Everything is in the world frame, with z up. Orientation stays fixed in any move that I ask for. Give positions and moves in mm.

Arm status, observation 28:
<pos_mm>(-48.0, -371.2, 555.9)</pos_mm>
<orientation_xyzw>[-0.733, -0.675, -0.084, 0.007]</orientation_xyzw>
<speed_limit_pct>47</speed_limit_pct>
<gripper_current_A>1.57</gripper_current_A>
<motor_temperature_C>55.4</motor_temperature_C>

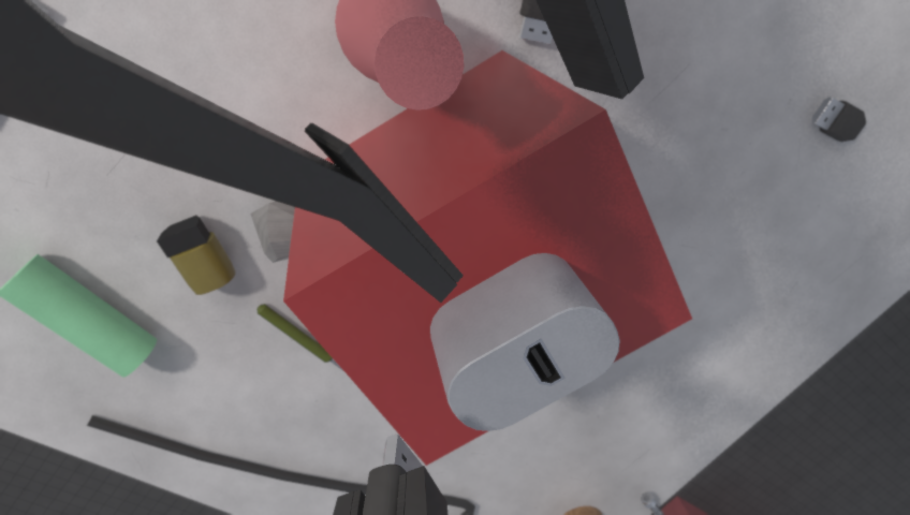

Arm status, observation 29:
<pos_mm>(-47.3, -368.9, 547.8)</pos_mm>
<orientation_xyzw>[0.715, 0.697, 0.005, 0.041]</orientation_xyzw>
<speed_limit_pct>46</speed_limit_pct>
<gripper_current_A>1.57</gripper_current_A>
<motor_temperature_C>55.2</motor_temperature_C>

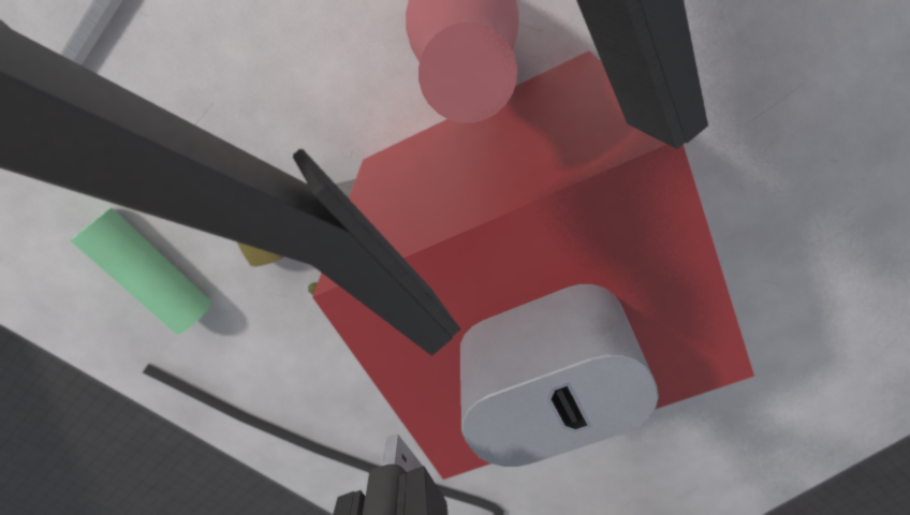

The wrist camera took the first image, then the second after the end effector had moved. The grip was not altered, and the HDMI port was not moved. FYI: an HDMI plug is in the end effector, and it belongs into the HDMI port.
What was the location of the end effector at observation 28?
(-48.0, -371.2, 555.9)
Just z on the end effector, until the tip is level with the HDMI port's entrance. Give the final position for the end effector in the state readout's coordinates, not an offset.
(-47.3, -368.9, 537.3)
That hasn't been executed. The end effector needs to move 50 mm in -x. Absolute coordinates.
(-97.3, -368.9, 547.8)
